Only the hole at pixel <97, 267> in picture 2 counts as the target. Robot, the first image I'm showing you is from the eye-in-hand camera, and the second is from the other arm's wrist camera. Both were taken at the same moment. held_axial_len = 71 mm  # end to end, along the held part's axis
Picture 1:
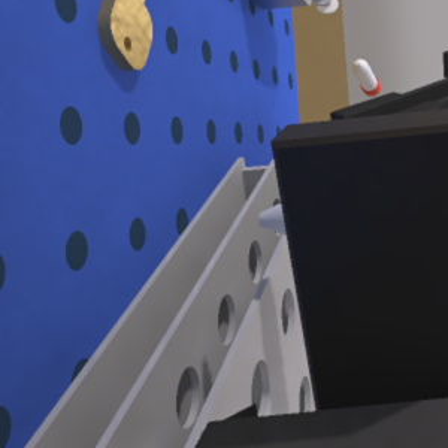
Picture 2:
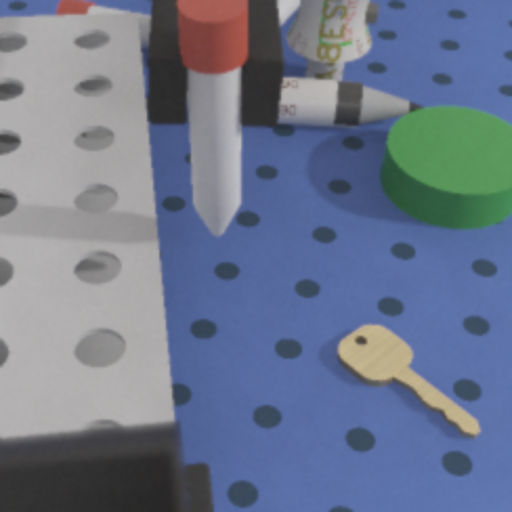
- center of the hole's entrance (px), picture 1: (288, 313)
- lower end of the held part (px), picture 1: (260, 220)
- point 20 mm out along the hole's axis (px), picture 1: (359, 306)
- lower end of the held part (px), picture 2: (217, 232)
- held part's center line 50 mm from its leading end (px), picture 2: (214, 83)
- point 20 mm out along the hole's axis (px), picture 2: (91, 211)
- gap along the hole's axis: 1 mm
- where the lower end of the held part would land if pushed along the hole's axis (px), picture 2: (217, 234)
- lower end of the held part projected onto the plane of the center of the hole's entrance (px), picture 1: (256, 220)
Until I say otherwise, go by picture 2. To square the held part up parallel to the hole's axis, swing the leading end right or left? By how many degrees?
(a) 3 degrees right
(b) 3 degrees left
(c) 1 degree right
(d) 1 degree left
b
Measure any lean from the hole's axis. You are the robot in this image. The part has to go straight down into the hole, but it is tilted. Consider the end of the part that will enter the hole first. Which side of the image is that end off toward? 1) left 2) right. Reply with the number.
2
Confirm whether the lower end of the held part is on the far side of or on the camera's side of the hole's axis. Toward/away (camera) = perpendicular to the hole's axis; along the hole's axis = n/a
far side
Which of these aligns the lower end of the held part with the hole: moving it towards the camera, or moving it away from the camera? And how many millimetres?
towards, 12 mm
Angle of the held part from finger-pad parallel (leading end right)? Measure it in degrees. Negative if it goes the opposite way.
3
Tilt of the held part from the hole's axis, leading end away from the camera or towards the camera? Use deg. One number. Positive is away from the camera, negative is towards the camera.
3
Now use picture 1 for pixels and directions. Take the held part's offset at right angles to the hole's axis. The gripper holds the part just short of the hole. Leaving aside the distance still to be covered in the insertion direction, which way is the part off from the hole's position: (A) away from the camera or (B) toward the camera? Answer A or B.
B
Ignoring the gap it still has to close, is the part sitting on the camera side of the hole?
Yes
